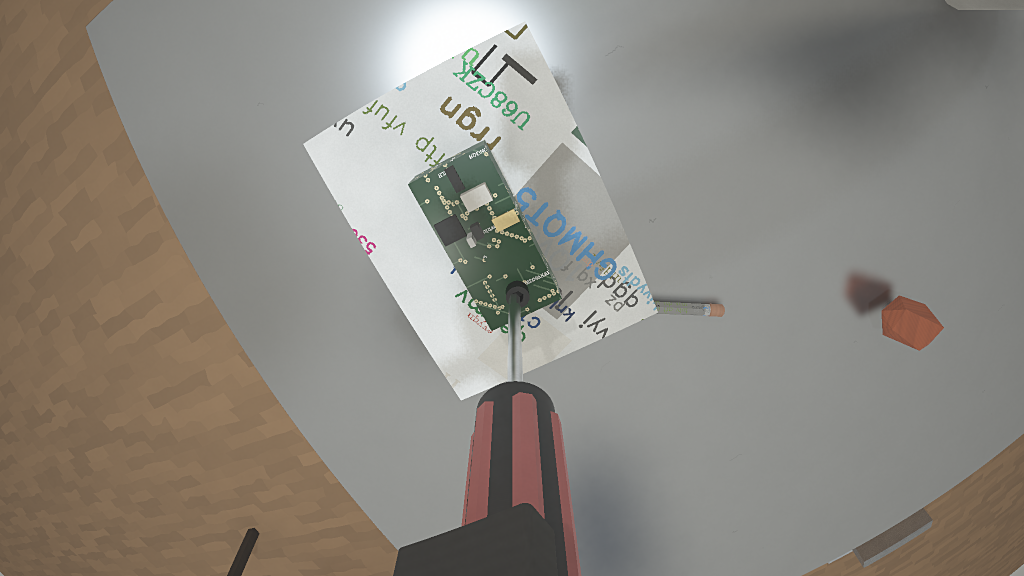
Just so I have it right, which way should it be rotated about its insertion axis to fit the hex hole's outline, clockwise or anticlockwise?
Anticlockwise
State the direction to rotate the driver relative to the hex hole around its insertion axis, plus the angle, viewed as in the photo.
counterclockwise, 16.0°
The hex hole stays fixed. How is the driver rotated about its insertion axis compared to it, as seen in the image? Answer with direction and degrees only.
clockwise 16.0 degrees
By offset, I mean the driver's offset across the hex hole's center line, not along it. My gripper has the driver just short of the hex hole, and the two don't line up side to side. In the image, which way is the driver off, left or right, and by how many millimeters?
Left, 1.4 mm
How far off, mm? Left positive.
1.4 mm
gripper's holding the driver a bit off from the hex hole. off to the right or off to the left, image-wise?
to the left
